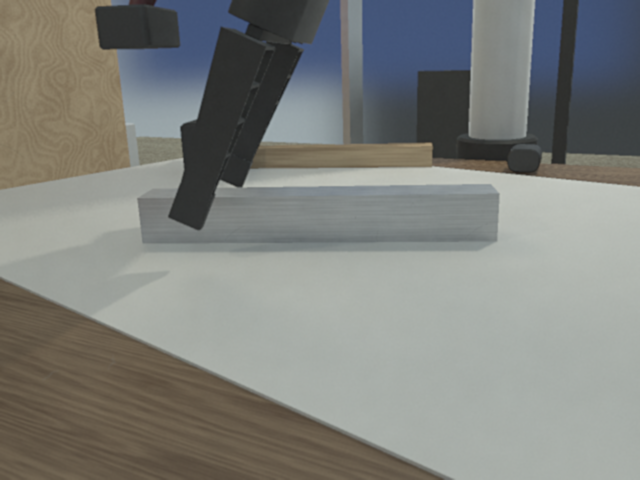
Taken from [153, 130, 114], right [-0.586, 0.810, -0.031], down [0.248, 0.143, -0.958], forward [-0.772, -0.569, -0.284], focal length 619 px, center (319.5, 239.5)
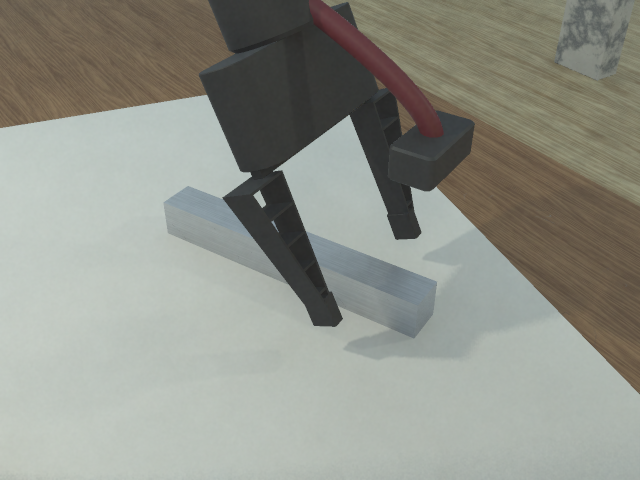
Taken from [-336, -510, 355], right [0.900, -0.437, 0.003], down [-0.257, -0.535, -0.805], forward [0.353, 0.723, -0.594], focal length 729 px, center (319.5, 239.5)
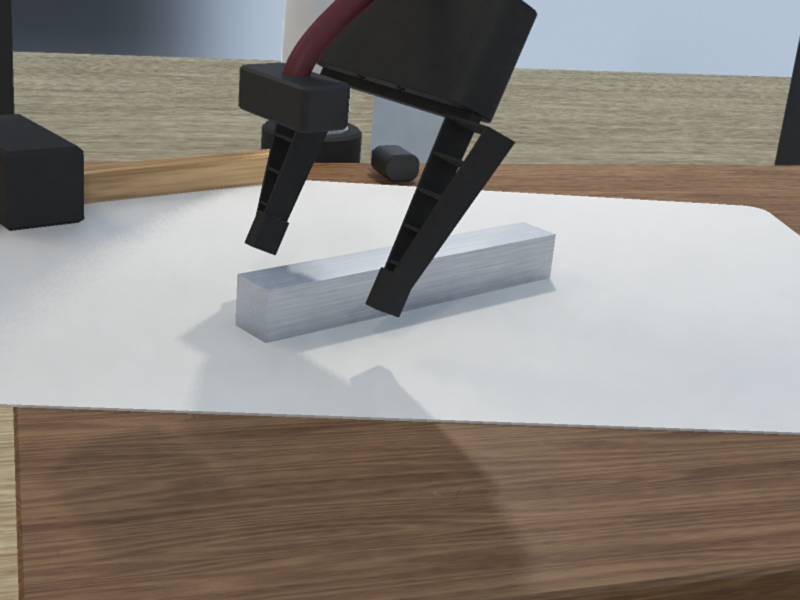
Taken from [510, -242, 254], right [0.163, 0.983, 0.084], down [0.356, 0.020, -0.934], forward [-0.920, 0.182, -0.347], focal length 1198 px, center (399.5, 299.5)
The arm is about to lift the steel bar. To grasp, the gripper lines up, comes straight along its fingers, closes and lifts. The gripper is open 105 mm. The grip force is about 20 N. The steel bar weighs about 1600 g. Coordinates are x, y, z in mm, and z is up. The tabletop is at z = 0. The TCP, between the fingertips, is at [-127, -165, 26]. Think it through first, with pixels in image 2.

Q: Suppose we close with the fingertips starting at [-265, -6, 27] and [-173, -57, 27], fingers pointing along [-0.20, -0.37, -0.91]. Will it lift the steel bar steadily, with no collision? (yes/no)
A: Open fingertips: [124, 208] and [254, 212]
Their height above the table: 27 mm
Way in: a finger hits the steel bar at [254, 211].
Answer: no
